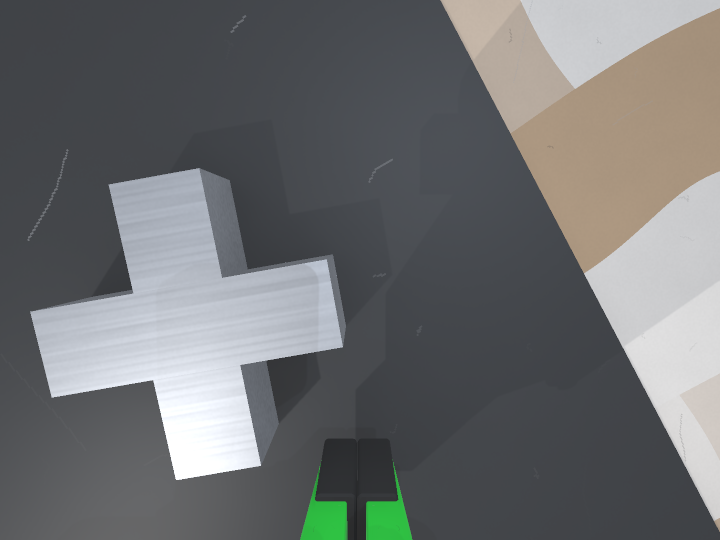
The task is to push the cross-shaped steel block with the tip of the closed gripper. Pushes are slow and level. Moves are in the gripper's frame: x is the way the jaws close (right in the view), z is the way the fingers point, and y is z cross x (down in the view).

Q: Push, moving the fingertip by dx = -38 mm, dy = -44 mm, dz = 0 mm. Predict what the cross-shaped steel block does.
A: It slides along with almost no turn.
